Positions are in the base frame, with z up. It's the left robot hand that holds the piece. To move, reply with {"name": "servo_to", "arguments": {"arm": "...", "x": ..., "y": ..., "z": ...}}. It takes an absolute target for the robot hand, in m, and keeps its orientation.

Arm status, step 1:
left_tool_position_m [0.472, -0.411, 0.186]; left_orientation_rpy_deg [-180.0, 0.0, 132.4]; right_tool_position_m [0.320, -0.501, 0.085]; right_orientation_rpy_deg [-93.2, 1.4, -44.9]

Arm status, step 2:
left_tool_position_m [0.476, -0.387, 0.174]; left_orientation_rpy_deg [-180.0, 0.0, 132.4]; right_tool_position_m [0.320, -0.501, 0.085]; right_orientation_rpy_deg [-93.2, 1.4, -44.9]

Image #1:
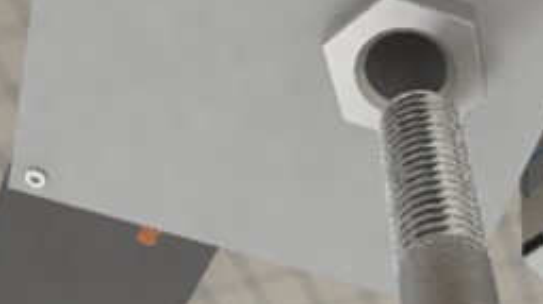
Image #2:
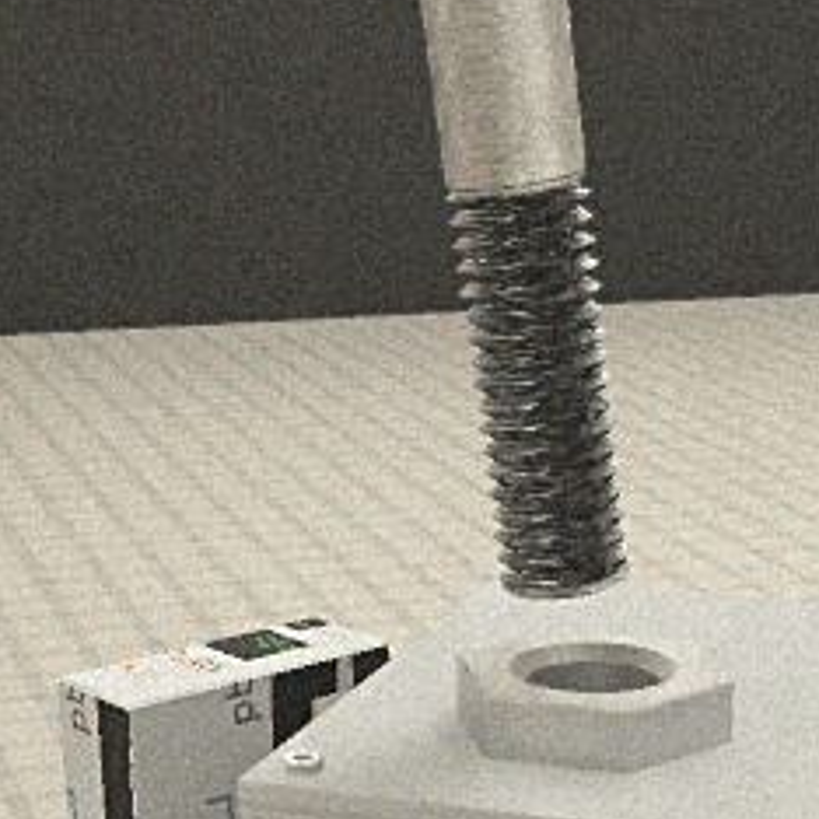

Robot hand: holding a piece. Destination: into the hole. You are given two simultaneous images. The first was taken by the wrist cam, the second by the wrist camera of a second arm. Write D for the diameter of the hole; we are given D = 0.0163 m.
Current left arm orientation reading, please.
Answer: [-180.0, 0.0, 132.4]
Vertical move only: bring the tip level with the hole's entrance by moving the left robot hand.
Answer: {"name": "servo_to", "arguments": {"arm": "left", "x": 0.476, "y": -0.387, "z": 0.165}}
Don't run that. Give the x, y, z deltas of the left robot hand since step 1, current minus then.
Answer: [0.004, 0.024, -0.012]
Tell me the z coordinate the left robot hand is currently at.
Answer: 0.174
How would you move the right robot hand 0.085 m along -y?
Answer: {"name": "servo_to", "arguments": {"arm": "right", "x": 0.320, "y": -0.586, "z": 0.085}}
